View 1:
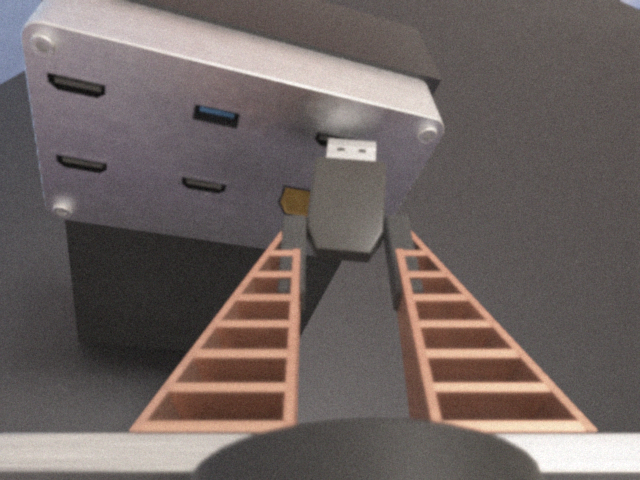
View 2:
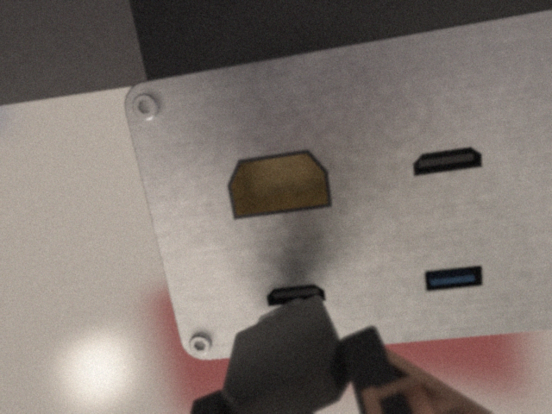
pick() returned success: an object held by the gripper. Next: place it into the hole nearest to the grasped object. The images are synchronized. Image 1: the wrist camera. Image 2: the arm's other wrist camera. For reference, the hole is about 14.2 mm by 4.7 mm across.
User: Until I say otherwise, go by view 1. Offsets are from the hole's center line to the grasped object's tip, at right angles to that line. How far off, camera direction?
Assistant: 1 mm too close to the camera.
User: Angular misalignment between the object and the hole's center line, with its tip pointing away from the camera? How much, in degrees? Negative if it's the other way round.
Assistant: -6.9
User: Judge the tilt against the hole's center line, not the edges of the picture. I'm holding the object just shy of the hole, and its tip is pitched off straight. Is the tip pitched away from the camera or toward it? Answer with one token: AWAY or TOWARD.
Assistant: TOWARD
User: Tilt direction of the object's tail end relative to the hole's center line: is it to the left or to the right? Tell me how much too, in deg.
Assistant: 11.3° left
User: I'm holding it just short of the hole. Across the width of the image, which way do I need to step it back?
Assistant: To the left.
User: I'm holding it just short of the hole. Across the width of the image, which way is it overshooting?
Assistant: To the right.
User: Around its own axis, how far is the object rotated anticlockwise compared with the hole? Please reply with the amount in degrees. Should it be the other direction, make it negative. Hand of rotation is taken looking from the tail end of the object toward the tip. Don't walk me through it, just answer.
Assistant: 17.3
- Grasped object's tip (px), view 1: (351, 144)
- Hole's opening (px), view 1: (336, 142)
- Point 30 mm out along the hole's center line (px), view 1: (348, 212)
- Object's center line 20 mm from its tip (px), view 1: (347, 197)
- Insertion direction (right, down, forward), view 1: [-0.07, -0.74, 0.66]
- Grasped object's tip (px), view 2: (282, 315)
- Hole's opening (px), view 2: (295, 294)
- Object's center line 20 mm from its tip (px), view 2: (285, 350)
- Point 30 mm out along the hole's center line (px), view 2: (289, 378)
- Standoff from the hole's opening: 4 mm
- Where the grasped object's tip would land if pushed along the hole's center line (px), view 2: (283, 307)
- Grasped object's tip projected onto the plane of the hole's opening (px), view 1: (350, 137)
